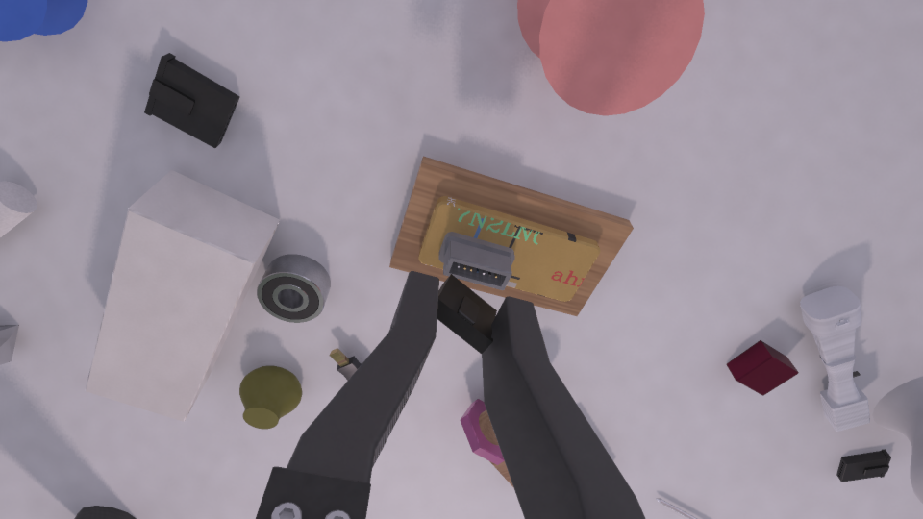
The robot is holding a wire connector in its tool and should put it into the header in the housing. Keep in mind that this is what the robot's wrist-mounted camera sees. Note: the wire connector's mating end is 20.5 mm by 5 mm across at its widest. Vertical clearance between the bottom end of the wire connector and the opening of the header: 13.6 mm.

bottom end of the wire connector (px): [469, 296]
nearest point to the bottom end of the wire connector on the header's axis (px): [478, 298]
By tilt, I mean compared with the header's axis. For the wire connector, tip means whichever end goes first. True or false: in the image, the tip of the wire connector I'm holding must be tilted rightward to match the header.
False
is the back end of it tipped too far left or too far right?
left
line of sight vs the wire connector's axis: 23°
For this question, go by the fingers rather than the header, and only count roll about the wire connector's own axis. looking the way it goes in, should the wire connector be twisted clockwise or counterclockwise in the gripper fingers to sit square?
counterclockwise
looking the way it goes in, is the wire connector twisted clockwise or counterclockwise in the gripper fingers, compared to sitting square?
clockwise
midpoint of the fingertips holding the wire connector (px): [461, 314]
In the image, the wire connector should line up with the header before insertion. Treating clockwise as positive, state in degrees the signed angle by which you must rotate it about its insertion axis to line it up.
-18°
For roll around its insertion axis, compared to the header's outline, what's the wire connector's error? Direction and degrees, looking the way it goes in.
Clockwise 18°
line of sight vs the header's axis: 37°
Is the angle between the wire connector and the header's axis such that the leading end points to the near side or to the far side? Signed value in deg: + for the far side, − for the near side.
19
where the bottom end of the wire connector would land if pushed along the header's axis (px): [469, 273]
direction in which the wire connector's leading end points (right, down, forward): [0.15, -0.29, 0.95]
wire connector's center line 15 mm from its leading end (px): [463, 313]
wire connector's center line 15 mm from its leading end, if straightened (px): [470, 326]
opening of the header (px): [477, 274]
